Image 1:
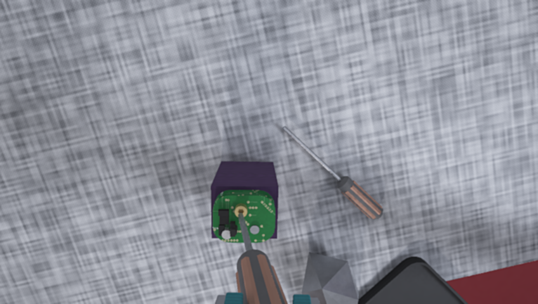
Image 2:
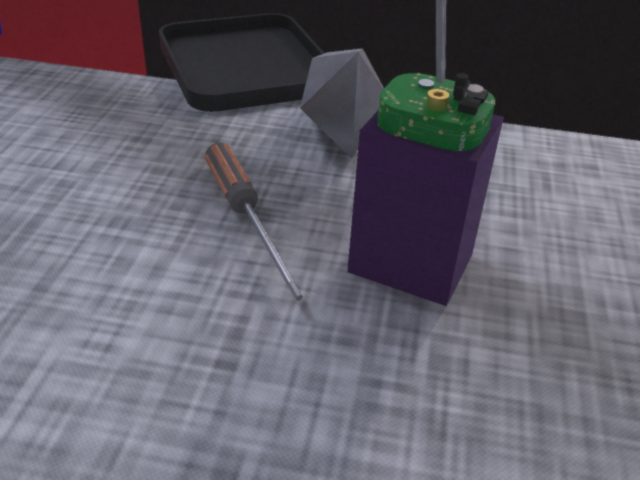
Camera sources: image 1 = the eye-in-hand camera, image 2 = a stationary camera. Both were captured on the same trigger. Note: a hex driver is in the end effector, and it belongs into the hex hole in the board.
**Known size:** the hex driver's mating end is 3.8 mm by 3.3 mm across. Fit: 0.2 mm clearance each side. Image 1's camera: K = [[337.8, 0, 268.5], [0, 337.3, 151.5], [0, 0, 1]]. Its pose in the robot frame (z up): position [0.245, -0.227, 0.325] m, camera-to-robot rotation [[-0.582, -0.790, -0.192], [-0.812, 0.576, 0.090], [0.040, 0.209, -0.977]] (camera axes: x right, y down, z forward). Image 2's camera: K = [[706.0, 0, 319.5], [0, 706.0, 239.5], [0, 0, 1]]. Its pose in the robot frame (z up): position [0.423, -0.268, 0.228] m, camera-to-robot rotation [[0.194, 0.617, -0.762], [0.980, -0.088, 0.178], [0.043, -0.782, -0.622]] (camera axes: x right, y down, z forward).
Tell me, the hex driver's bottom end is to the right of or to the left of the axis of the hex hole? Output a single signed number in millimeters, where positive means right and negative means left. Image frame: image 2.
0.0
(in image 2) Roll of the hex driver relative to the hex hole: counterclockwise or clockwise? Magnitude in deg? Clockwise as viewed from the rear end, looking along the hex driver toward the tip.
Can't tell exactly from this view: somewhere between 13 deg clockwise and 33 deg counterclockwise. A closer look or another angle would help.
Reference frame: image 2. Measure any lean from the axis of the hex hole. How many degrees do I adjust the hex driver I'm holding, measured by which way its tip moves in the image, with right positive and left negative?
-8°
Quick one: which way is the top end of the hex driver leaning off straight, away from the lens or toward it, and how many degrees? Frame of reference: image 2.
Toward the lens, 4°
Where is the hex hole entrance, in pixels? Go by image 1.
x=240, y=211
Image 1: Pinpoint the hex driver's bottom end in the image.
x=240, y=215
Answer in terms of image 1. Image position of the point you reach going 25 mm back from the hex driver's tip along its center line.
x=243, y=226
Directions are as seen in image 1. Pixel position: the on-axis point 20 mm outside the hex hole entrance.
x=239, y=223
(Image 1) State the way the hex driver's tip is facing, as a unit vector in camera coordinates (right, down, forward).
[-0.16, -0.11, 0.98]
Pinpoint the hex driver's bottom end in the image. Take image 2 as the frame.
x=440, y=81
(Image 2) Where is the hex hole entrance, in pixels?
x=438, y=93
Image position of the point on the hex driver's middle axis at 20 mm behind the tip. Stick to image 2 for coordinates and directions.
x=440, y=34
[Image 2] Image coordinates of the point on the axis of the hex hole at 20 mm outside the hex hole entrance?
x=446, y=47
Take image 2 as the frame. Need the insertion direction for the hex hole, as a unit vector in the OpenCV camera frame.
[-0.04, 0.78, 0.62]
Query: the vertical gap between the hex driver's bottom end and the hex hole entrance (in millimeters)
5.7 mm
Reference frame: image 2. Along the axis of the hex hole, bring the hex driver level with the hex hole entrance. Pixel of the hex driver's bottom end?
x=438, y=94
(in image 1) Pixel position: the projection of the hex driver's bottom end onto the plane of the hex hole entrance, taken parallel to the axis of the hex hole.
x=240, y=211
